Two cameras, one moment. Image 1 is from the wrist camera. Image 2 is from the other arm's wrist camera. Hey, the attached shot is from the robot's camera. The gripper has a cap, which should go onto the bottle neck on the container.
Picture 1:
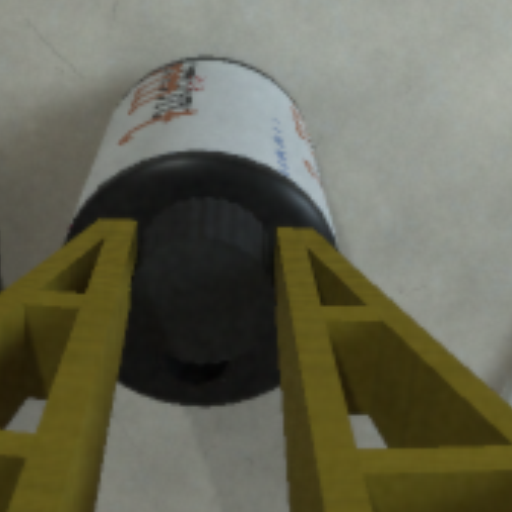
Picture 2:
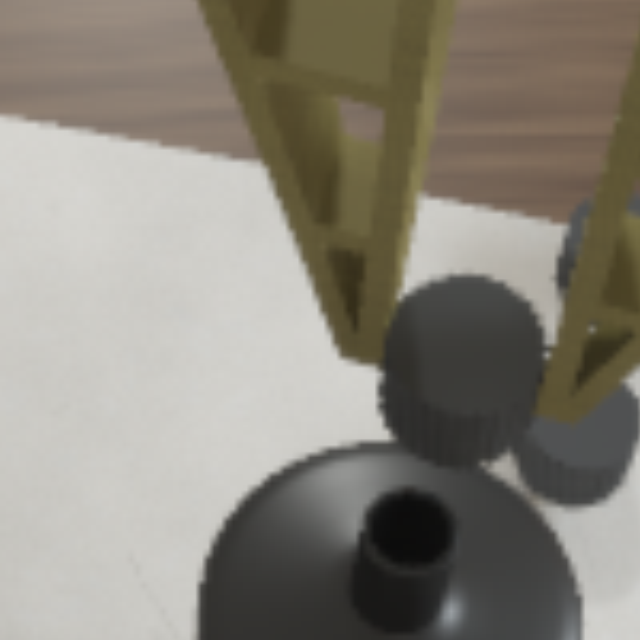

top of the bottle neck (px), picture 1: [195, 357]
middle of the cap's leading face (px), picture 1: [205, 258]
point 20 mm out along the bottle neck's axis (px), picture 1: [191, 441]
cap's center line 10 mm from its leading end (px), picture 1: [202, 294]
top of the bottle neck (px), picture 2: [410, 530]
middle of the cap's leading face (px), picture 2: [456, 399]
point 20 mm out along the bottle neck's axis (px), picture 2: [431, 441]
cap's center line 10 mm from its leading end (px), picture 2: [465, 353]
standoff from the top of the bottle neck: 1.7 mm
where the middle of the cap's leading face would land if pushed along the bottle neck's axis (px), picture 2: [454, 407]
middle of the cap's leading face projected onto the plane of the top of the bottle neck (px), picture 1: [206, 252]
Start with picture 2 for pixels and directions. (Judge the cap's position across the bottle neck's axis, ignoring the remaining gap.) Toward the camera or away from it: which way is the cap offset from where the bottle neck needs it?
Away
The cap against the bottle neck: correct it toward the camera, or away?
toward the camera
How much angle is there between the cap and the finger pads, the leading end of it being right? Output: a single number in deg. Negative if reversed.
1
